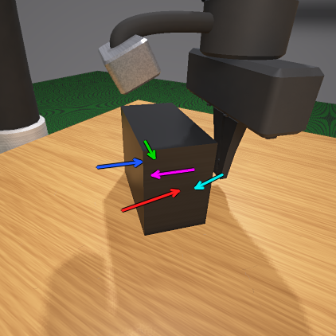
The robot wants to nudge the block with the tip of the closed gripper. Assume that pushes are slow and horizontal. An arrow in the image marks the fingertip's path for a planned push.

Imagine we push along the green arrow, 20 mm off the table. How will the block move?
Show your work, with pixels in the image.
The push goes from (145, 141) to (154, 158).
In the image, it goes mostly down.
The center of mass is at (159, 160). Projected to the push's height, it's at (159, 178).
The push's line passes through the center of mass.
Pushing down, through the center of mass, slides it with almost no turn.
Answer: It slides along with almost no turn.
